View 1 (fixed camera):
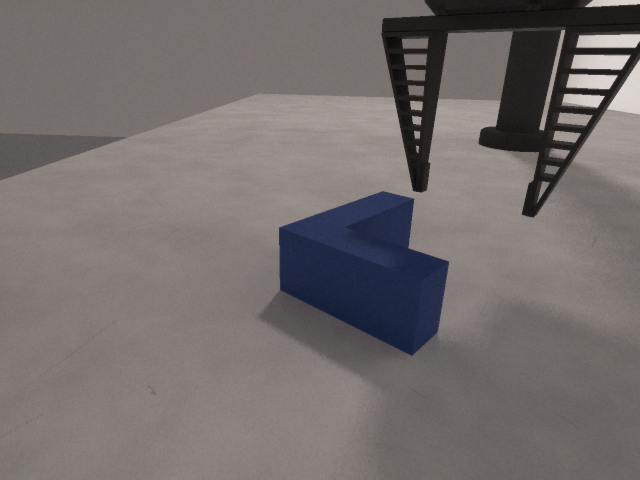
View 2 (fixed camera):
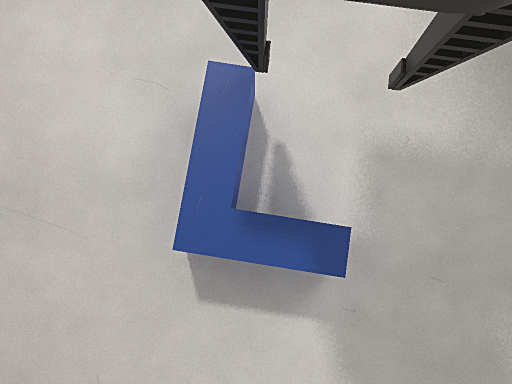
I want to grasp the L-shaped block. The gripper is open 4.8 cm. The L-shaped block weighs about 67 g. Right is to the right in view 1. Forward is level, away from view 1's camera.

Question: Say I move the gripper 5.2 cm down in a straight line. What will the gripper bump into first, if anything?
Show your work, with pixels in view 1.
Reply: Path of the gripper's tip: (470, 201) to (453, 297)
Height above the table: 3.5 cm to -1.7 cm
After 0.9 cm, a finger hits the L-shaped block at (414, 198).
Answer: The L-shaped block
